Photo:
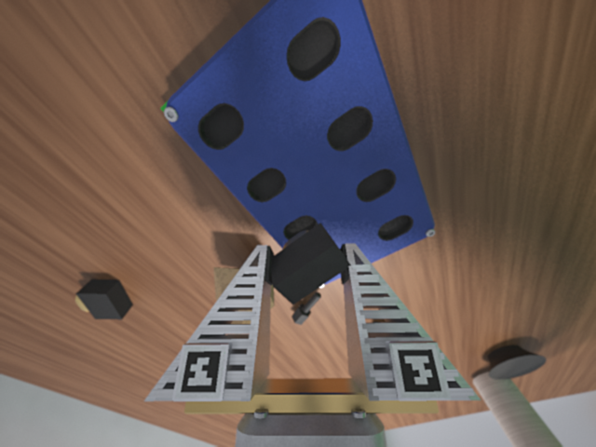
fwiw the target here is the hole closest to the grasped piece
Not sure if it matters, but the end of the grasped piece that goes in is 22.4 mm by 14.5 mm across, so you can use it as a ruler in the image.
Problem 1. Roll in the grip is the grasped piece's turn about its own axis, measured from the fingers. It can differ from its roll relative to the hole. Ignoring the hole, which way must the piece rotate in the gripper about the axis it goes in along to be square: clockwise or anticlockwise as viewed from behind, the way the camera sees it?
clockwise
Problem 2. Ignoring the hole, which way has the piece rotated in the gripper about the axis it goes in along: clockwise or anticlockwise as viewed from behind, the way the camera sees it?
anticlockwise
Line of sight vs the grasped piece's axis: 33°
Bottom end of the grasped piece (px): [300, 244]
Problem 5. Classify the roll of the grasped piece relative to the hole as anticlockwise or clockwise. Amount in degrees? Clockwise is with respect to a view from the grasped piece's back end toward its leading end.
0°
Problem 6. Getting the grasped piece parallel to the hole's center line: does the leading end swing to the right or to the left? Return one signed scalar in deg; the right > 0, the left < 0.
10
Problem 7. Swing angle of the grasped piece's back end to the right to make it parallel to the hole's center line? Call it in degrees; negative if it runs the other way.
-10
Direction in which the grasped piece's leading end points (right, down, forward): [-0.21, -0.44, 0.87]
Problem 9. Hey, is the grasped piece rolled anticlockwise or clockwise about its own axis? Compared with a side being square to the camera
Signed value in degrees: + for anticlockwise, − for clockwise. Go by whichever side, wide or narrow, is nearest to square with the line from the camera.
15
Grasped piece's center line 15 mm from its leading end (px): [306, 259]
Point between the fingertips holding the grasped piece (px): [306, 248]
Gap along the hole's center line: 20.0 mm
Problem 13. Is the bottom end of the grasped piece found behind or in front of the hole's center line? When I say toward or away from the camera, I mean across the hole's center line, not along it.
In front
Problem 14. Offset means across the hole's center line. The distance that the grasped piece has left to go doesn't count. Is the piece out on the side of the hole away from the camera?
No
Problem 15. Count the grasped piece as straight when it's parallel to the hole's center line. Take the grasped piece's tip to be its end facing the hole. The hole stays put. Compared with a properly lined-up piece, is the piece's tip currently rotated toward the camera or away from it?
The tip is rotated 5° away from the camera.
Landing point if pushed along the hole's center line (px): [298, 226]
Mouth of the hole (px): [300, 229]
